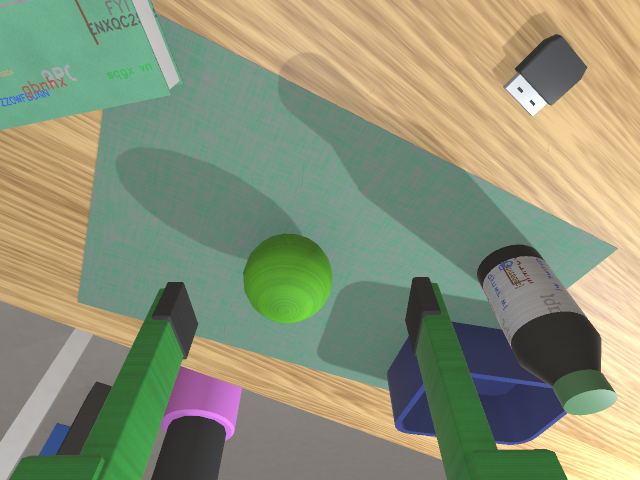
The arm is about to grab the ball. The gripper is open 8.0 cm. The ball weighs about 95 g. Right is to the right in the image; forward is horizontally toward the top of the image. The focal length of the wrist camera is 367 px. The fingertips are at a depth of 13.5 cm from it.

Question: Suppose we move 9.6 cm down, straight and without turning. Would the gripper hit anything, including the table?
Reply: No.
